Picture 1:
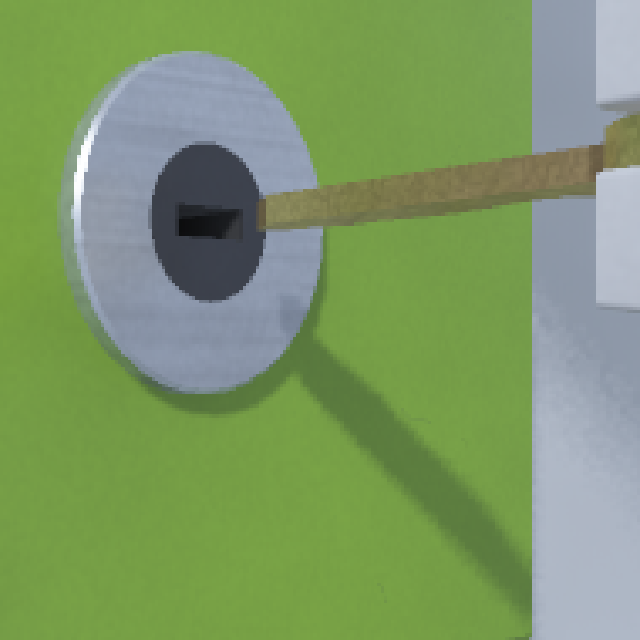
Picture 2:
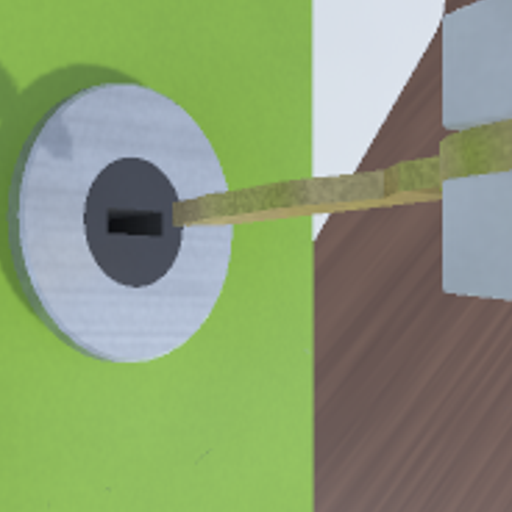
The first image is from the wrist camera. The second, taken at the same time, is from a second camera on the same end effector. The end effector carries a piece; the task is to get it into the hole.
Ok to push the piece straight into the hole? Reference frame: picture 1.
Yes. It's lined up and straight, so push it straight in.
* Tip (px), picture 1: (267, 216)
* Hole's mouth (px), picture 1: (209, 222)
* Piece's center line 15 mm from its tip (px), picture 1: (443, 193)
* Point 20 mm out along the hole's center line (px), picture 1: (430, 193)
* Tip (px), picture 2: (180, 214)
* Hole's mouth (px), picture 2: (134, 222)
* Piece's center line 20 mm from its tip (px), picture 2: (374, 187)
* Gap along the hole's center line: 6.0 mm
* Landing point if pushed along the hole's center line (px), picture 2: (134, 220)
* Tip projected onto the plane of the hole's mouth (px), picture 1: (209, 224)
